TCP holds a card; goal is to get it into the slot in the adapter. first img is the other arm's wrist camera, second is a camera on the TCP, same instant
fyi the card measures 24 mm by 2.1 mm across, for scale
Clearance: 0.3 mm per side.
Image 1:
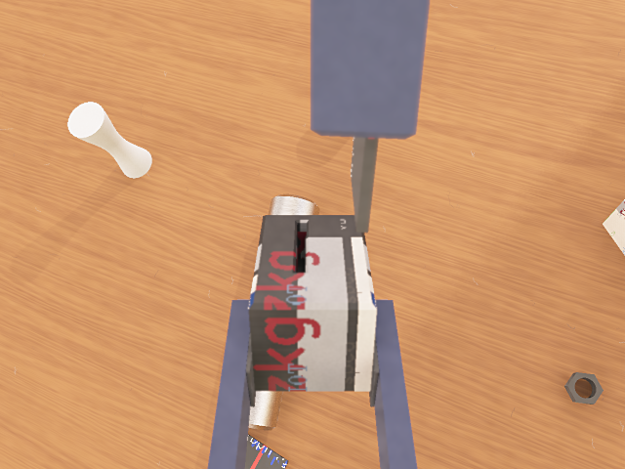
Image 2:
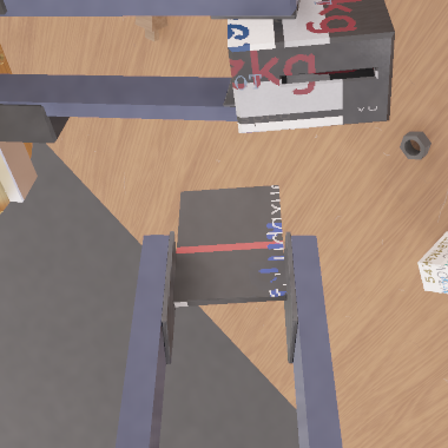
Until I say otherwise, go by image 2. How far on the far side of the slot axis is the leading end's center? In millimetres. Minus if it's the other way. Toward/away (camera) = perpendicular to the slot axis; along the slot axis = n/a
11.7
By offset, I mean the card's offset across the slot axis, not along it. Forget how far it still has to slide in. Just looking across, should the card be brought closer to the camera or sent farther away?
closer
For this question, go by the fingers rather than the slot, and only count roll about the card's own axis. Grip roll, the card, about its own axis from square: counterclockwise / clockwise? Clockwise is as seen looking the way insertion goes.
counterclockwise
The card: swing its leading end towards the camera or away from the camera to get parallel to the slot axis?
away
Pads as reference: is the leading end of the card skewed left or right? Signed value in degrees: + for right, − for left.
0
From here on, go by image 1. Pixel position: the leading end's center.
(358, 200)
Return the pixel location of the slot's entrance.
(301, 244)
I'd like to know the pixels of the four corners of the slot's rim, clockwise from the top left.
(297, 221), (306, 221), (305, 271), (294, 271)
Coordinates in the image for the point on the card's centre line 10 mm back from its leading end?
(363, 152)
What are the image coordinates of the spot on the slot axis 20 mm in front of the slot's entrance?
(300, 174)
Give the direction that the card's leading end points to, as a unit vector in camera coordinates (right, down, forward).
[-0.04, 0.85, 0.52]
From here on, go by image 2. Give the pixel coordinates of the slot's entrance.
(328, 77)
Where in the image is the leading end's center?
(230, 190)
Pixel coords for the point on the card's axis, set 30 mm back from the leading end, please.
(230, 293)
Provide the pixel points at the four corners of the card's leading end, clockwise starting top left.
(180, 190), (278, 184), (279, 190), (182, 196)
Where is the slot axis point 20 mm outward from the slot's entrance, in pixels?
(337, 125)
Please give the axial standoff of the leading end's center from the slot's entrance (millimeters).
27.2 mm
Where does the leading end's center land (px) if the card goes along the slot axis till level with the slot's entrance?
(230, 121)
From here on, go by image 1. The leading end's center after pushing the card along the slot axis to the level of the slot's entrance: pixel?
(353, 311)
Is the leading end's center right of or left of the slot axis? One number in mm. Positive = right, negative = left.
12.6
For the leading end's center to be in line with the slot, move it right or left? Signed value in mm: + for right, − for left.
-12.6
